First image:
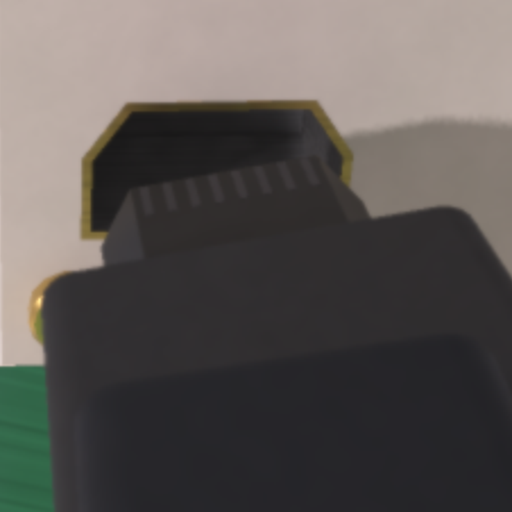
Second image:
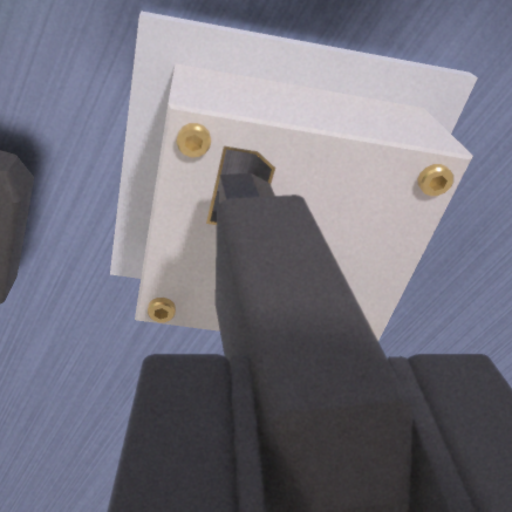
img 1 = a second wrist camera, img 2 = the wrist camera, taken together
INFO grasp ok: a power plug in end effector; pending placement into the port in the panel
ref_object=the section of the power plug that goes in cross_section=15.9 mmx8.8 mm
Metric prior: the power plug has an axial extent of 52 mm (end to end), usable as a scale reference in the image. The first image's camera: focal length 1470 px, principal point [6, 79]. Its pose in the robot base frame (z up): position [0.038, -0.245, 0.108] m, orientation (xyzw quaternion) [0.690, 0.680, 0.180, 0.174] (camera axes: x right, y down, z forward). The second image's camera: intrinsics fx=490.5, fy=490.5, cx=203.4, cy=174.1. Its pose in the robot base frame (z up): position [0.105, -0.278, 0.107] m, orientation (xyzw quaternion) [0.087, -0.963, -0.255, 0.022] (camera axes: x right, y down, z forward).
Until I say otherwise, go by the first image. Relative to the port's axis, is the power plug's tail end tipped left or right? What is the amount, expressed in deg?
right, 2°
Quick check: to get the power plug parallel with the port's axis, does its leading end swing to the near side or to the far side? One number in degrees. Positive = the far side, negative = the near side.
-6
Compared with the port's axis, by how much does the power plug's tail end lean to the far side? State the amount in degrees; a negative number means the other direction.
-6
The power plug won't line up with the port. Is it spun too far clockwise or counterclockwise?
It's spun 10° too far counterclockwise.
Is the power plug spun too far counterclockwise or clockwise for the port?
Counterclockwise
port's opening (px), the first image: [216, 171]
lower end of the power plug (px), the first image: [232, 234]
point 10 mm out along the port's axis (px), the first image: [240, 263]
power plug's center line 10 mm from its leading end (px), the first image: [260, 323]
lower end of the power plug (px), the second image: [243, 210]
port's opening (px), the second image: [241, 190]
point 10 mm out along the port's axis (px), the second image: [245, 220]
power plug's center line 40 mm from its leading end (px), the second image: [310, 423]
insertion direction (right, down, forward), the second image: [0.00, -0.49, 0.87]
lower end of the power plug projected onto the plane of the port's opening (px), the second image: [240, 190]
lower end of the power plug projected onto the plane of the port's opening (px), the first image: [216, 172]
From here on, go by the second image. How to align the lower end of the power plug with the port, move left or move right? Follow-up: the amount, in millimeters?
right, 0.1 mm
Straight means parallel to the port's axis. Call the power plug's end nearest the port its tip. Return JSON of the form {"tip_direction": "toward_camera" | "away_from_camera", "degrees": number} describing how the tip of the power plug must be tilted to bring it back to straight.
{"tip_direction": "away_from_camera", "degrees": 2}
